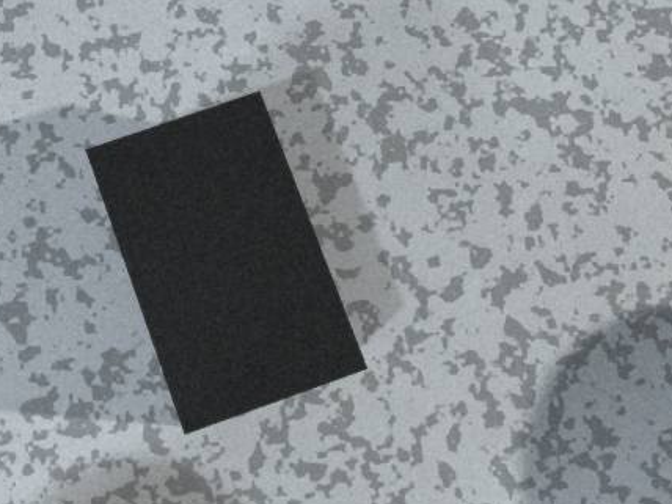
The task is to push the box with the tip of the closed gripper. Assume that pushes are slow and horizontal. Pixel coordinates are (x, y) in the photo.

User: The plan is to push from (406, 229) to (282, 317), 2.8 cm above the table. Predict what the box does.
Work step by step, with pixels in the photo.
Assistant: In the photo, it goes mostly left.
The center of mass is at (219, 269). Projected to the push's height, it's at (221, 261).
The push's line passes below the center of mass.
Pushing left, below the center of mass, turns it clockwise.
Answer: It slides, and turns clockwise by about 25° (seen from above).
